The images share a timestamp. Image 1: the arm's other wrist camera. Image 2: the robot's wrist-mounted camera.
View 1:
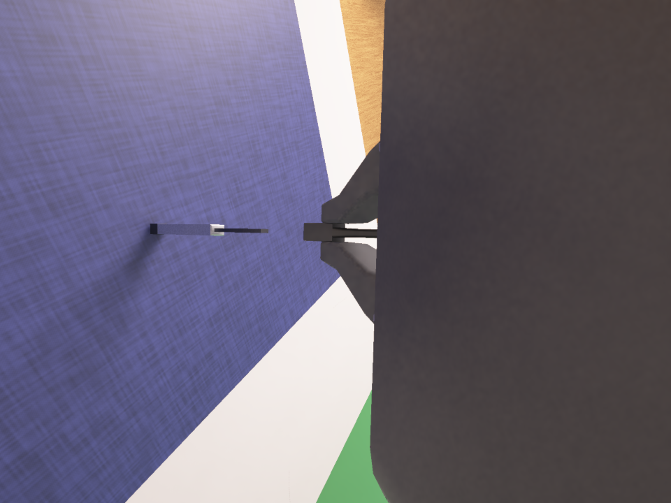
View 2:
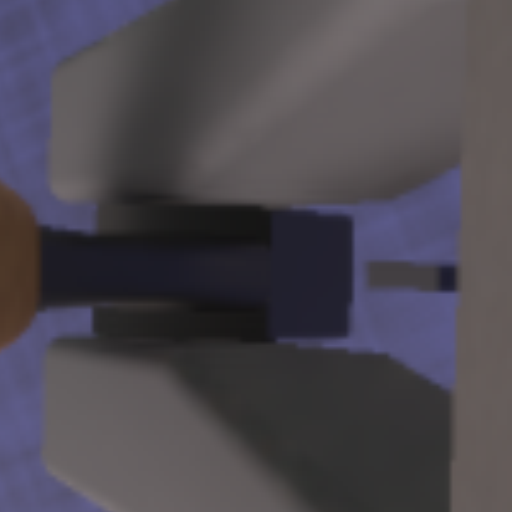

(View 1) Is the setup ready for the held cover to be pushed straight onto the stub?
Yes. It's lined up and straight, so guide it straight on.

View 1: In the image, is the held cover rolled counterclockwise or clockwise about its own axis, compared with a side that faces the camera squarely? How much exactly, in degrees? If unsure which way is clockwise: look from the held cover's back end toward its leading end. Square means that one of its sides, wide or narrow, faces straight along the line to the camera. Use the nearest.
0°
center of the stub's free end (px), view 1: (264, 231)
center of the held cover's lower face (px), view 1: (310, 231)
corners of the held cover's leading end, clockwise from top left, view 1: (303, 222), (317, 223), (317, 240), (302, 240)
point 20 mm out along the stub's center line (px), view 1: (298, 231)
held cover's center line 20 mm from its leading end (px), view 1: (350, 233)
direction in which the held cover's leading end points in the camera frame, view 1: [-0.86, -0.05, 0.50]
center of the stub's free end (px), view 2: (401, 276)
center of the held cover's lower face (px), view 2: (270, 274)
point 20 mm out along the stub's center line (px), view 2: (306, 275)
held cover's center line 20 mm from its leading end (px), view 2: (141, 271)
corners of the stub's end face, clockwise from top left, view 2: (367, 261), (437, 263), (437, 291), (366, 289)
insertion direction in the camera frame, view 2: [0.40, -0.05, 0.92]
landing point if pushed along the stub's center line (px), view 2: (401, 275)
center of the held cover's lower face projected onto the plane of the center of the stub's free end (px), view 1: (264, 231)

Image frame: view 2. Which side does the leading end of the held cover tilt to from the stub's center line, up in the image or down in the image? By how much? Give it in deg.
0°
